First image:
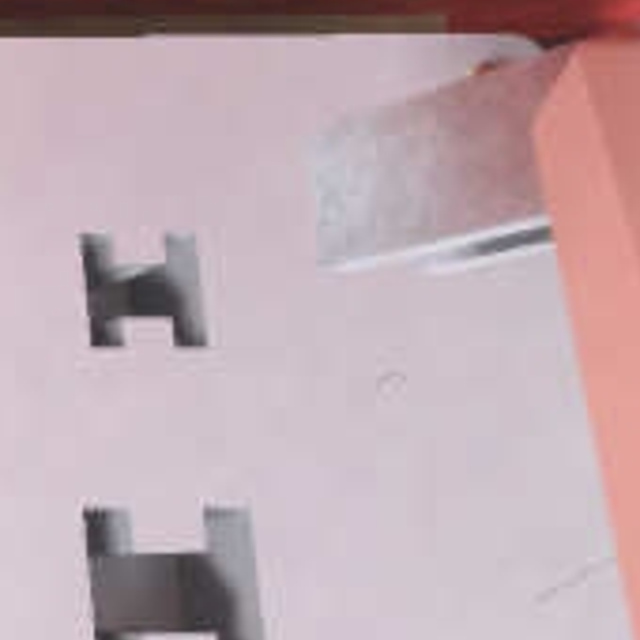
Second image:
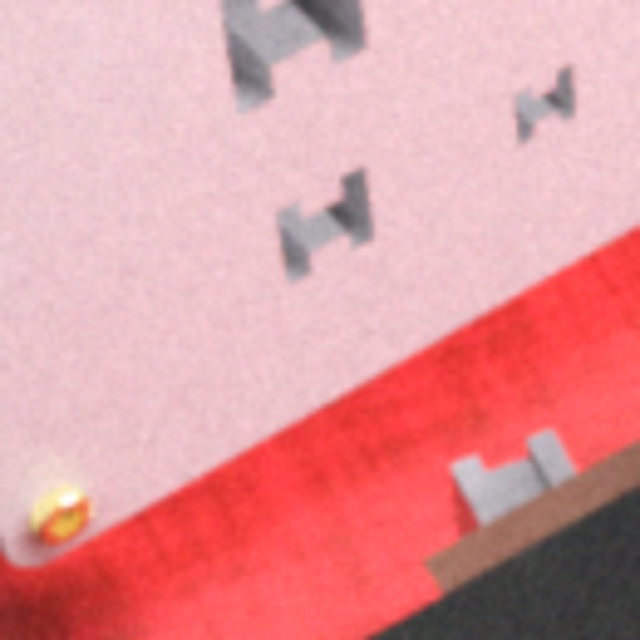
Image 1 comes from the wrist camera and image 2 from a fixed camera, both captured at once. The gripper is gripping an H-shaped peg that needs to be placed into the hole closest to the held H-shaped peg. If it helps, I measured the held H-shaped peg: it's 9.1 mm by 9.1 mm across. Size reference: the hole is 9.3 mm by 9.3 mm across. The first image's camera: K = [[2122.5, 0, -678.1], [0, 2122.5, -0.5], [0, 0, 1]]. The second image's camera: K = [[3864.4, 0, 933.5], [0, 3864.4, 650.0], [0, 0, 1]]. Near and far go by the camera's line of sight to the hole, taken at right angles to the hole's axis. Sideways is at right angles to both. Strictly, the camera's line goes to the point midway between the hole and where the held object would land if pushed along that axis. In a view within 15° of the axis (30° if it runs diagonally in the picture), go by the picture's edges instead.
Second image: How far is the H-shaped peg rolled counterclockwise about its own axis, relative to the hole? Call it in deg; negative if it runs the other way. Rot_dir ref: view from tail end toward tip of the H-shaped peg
0
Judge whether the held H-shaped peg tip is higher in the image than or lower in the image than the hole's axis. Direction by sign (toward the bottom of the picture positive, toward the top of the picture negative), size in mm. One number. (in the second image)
+4.7
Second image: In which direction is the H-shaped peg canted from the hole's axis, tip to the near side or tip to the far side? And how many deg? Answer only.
far side, 5 degrees
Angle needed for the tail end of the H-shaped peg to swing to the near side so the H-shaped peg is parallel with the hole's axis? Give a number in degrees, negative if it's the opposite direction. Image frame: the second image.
-5
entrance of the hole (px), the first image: (143, 290)
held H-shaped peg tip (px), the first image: (373, 203)
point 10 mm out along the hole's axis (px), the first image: (187, 272)
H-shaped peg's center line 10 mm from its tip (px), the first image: (480, 173)
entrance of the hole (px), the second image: (326, 226)
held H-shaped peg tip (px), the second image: (504, 482)
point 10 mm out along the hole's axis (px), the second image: (392, 291)
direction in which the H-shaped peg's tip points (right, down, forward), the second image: [-0.45, -0.72, 0.53]
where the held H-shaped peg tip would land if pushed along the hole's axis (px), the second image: (284, 261)
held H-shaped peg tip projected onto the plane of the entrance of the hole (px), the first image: (198, 272)
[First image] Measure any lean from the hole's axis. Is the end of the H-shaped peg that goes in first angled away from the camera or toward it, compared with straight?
toward
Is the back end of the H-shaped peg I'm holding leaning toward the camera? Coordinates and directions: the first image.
No.
